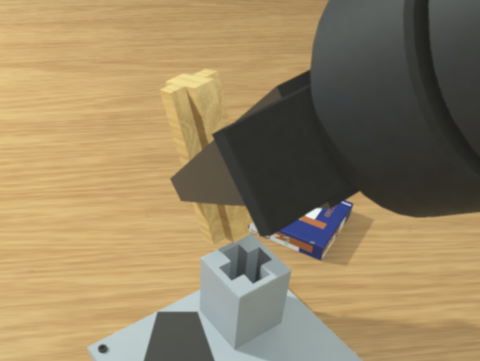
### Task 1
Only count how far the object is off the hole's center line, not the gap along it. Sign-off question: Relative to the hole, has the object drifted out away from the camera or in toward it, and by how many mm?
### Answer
Out away from the camera, 13.5 mm

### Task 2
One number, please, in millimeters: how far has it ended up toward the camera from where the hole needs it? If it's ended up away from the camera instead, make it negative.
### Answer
-13.5 mm

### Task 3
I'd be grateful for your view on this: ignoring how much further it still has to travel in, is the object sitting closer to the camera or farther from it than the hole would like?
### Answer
farther

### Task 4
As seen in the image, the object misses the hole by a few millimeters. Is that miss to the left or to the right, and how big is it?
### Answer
To the left, 9.2 mm

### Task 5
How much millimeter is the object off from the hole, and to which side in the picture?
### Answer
9.2 mm to the left

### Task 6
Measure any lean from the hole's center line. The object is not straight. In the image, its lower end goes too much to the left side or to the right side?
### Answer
right

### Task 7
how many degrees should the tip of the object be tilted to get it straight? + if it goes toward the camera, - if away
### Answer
-10.9°

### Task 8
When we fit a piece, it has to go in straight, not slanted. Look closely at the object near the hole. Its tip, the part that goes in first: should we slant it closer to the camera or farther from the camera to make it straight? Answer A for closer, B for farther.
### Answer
B

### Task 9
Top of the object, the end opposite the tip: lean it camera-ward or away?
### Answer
Camera-ward
